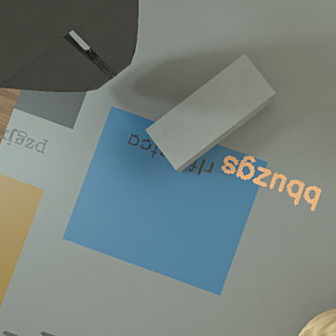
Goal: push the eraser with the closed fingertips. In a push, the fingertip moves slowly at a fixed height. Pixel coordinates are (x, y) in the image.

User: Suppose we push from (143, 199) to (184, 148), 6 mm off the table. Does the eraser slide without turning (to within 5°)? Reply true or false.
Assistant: true
